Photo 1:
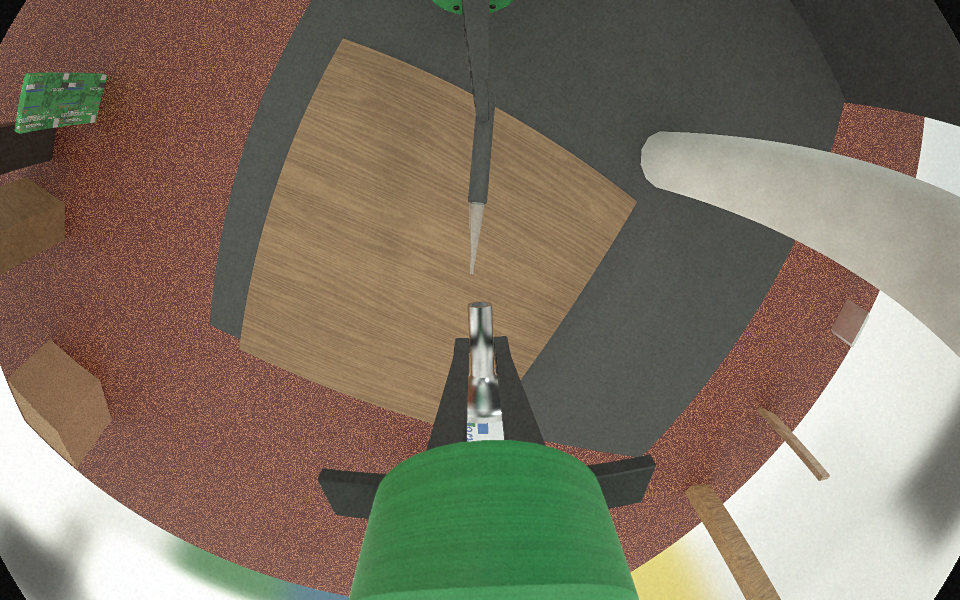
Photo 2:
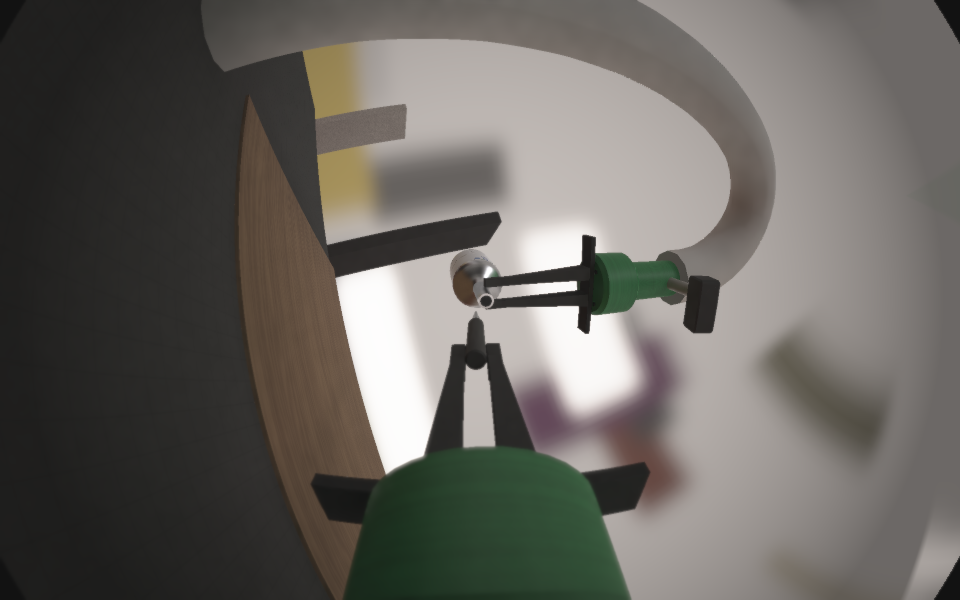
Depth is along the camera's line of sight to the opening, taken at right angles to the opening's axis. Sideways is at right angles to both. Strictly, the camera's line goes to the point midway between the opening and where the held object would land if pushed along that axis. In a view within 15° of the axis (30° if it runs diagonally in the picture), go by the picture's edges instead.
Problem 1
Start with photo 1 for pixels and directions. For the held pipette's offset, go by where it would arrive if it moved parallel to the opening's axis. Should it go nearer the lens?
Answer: Yes
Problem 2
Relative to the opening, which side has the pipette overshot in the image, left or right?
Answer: Left
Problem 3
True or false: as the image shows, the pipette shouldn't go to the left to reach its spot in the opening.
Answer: True
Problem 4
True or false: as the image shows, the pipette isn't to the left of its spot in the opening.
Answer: False
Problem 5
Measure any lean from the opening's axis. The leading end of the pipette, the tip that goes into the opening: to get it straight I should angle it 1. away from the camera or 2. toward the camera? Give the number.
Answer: 1
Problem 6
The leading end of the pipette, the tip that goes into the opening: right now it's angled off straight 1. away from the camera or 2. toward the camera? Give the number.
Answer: 2
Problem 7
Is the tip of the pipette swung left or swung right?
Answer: It's swung left.
